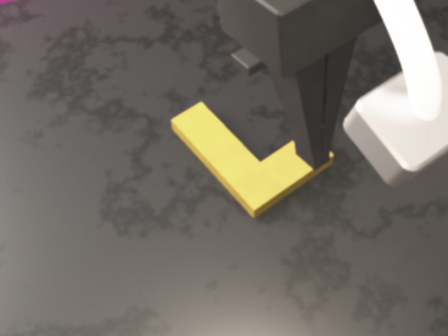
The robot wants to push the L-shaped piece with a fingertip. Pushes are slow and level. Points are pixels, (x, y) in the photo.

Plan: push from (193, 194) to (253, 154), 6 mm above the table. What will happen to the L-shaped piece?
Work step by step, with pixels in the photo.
In the photo, it goes mostly right.
The center of mass is at (248, 159).
The push's line passes through the center of mass.
Pushing right, through the center of mass, slides it with almost no turn.
Answer: It slides along with almost no turn.
